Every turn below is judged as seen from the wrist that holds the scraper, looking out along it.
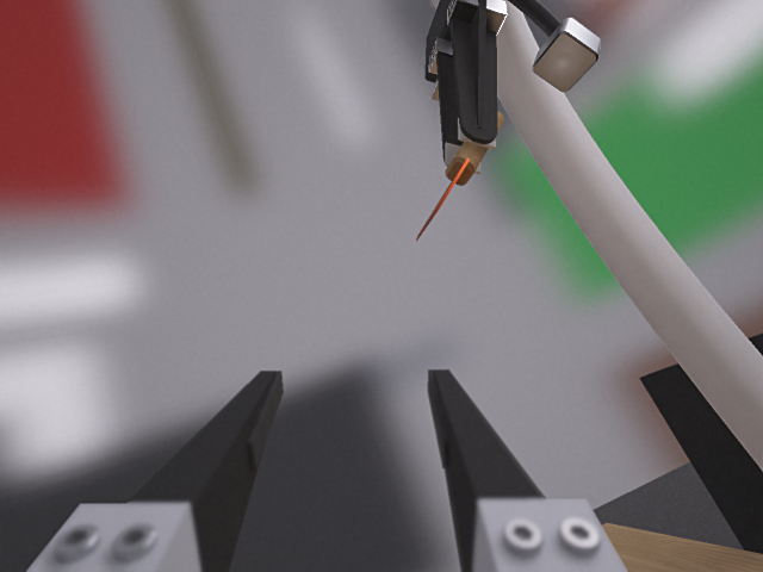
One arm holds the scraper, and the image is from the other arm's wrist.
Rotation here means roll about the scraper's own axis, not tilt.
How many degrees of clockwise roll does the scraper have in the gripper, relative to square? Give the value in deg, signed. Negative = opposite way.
-4
